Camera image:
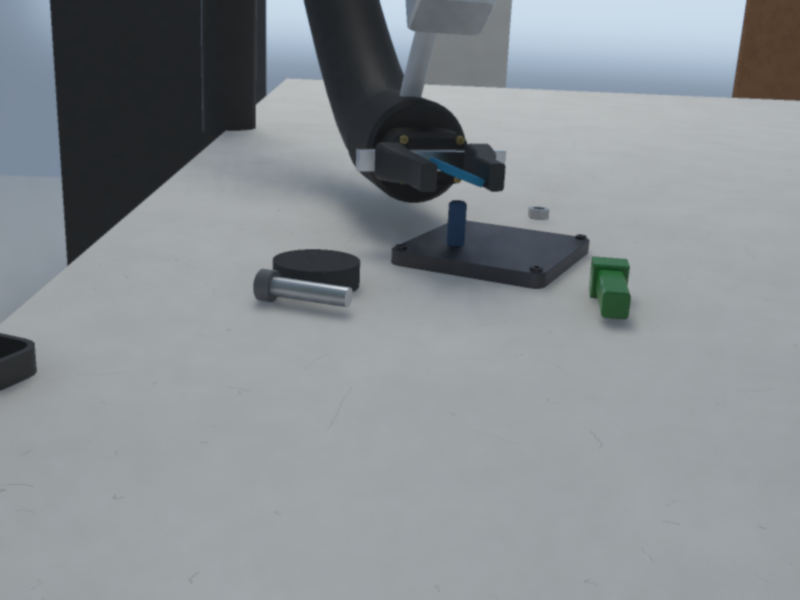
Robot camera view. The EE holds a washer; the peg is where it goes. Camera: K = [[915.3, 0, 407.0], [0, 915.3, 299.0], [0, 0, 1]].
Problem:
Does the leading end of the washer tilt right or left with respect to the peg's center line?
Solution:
left

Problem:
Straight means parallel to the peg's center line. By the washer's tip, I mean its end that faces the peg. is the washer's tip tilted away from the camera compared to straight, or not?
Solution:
no

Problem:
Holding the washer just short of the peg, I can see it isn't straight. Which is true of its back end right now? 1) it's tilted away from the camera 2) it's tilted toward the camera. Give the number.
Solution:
1

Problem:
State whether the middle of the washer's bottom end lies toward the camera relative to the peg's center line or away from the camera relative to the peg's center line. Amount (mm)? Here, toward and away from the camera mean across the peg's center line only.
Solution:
Can't tell exactly from this view: somewhere between 4.0 mm toward and 8.0 mm away. A closer look or another angle would help.
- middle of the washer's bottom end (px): x=454, y=176
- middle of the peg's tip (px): x=458, y=201
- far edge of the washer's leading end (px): x=453, y=174
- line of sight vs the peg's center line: 79.0°
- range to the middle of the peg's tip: 49.9 cm
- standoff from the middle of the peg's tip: 13.7 mm
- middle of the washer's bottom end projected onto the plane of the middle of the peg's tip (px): x=453, y=201
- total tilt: 21.3°
